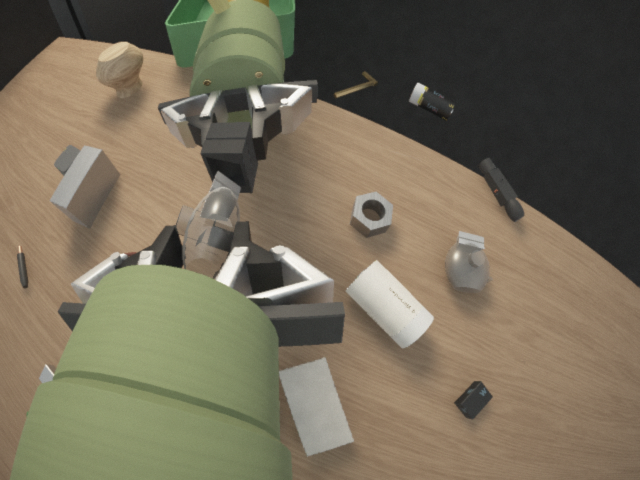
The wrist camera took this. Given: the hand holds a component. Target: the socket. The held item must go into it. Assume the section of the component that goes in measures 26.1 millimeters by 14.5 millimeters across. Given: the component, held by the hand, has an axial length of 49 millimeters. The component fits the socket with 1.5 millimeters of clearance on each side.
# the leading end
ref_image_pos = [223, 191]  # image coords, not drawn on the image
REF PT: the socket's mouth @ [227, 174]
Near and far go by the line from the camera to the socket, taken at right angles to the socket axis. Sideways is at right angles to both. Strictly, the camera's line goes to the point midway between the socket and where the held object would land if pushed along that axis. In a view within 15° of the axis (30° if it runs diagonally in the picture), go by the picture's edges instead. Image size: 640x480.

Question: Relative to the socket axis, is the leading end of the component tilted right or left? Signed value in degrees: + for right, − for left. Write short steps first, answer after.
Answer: Leading end at [223, 191]
30 mm back along its center line: [210, 236]
If it were straight, that would be at [212, 242]
The difference has a component of 3.2 px left
At about 2.06 px/mm, that's 3.2 / 2.06 = 1.6 mm
Its back end leans asin(1.6 / 30) = 3° that way, so its leading end points right
So: 3
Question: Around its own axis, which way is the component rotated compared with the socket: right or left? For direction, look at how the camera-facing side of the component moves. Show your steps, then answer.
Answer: Across its leading end, its midline runs from [211, 186] to [235, 195]
Matched to the socket, that would run from [211, 191] to [236, 191]
So it's rolled about 29° right
So: right
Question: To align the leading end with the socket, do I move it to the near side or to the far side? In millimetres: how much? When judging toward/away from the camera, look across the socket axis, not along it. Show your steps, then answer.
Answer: Leading end at [223, 191], socket at [227, 174]
Gap along the axis ≈ 9.0 mm
Pushed straight in, it lands at [227, 177]
Its miss has a component of 2.8 px to the far side
Scale that way ≈ 1.07 px/mm
Offset = 2.8 / 1.07 = 2.6 mm
So: near side, 2.6 mm
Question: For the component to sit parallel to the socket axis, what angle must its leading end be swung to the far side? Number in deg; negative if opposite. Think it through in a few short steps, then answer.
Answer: If it were straight, the component would be seen about 58° from end-on
It's seen about 47° from end-on
Its back end leans 58 - 47 = 11° to the near side, so its leading end points to the far side
So: -11
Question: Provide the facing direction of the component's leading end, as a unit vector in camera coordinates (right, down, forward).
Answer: [0.01, -0.80, 0.60]
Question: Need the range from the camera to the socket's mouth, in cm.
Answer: 16.7 cm
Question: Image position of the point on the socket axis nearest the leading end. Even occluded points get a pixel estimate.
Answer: [224, 188]
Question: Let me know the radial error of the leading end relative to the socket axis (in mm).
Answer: 2.6 mm
